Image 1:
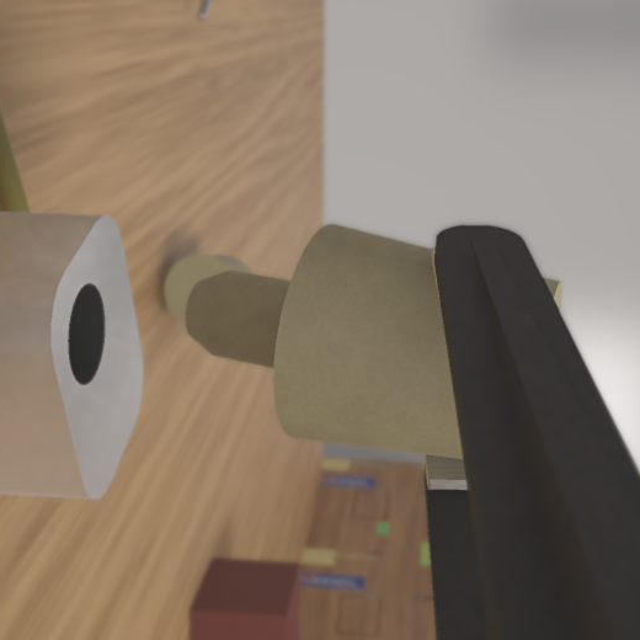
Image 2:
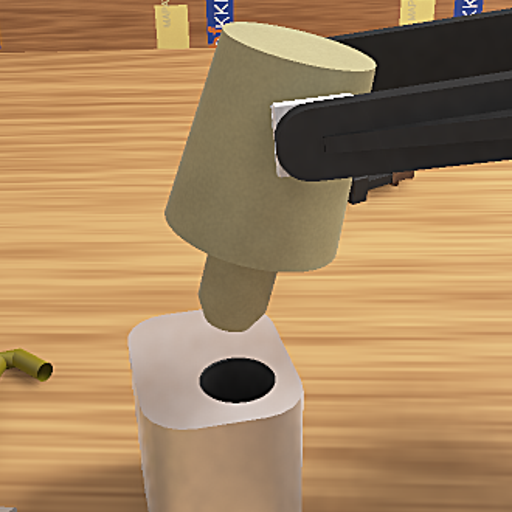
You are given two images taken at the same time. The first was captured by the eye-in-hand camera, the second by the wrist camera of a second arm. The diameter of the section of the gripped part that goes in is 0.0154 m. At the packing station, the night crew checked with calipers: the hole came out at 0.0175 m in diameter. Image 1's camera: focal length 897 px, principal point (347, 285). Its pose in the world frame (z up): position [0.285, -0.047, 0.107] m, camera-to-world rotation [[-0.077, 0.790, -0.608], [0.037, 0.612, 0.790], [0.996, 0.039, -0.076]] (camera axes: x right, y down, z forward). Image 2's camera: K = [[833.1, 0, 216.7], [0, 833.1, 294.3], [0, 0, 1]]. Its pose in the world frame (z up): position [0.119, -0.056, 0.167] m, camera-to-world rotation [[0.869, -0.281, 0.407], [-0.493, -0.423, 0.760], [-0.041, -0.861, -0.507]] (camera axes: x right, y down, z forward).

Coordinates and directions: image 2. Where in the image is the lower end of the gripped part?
(227, 319)
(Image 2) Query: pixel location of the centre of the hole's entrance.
(237, 379)
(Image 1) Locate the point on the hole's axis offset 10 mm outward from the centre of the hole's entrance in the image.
(142, 336)
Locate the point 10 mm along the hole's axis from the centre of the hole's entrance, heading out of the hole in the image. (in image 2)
(236, 344)
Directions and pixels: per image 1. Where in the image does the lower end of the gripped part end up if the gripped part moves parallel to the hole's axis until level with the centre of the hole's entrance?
(87, 304)
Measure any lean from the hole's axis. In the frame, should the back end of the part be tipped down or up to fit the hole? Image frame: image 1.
up
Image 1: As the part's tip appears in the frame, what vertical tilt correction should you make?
Tip tilted down
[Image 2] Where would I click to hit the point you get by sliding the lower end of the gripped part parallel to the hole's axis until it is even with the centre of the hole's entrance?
(230, 392)
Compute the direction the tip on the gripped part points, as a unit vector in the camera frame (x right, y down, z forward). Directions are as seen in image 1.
[-0.94, -0.16, 0.30]
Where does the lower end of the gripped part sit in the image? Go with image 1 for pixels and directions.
(199, 308)
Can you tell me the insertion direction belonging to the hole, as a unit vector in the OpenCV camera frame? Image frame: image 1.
[-1.00, -0.04, 0.08]
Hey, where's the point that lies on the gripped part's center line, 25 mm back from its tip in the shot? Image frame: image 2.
(254, 216)
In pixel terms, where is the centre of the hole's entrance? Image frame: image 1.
(87, 334)
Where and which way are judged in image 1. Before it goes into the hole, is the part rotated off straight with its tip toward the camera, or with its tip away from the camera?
It's rotated with its tip away from the camera.
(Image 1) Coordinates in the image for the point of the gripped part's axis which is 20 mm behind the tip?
(305, 328)
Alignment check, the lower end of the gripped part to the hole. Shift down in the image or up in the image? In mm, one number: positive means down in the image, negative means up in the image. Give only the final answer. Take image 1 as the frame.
+5.3
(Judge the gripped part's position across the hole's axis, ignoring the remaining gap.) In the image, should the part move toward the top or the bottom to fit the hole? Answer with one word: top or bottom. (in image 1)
bottom
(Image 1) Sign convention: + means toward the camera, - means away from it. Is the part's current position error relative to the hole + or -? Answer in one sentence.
The error is +.
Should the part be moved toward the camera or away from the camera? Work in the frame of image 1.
away from the camera
